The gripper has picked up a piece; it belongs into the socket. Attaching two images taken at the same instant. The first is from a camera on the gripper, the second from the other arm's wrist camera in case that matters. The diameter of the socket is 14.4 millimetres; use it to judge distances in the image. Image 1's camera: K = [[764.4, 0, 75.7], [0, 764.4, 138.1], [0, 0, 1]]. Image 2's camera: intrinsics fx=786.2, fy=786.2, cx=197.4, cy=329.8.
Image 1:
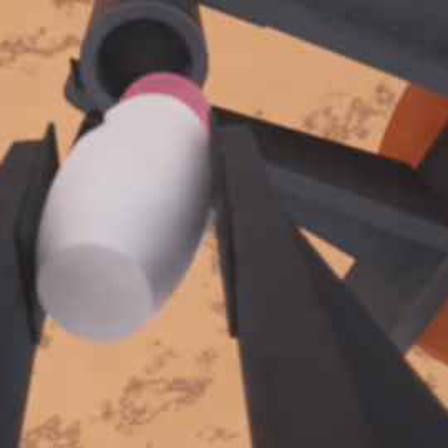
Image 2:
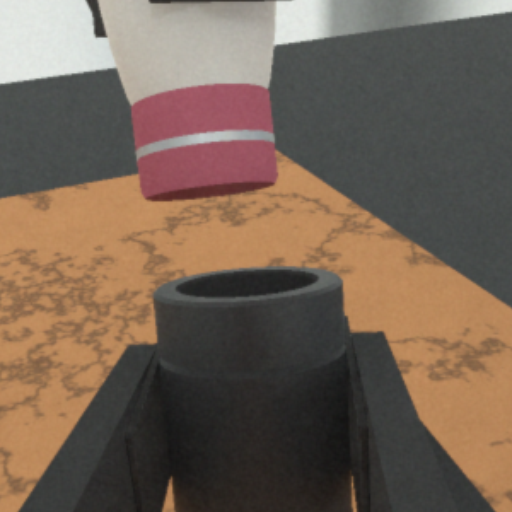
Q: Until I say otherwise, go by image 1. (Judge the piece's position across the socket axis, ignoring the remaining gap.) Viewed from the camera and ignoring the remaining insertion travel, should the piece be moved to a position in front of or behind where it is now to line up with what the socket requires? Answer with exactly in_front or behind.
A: in_front

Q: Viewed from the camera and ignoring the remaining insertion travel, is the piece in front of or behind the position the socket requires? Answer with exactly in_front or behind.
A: behind

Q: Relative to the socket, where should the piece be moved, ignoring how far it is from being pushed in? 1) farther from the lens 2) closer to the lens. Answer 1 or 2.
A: 2

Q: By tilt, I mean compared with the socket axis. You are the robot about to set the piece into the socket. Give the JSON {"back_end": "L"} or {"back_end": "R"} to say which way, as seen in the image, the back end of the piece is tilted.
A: {"back_end": "L"}

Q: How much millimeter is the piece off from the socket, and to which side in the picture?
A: 3.4 mm to the right

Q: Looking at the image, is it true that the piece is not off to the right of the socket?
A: No
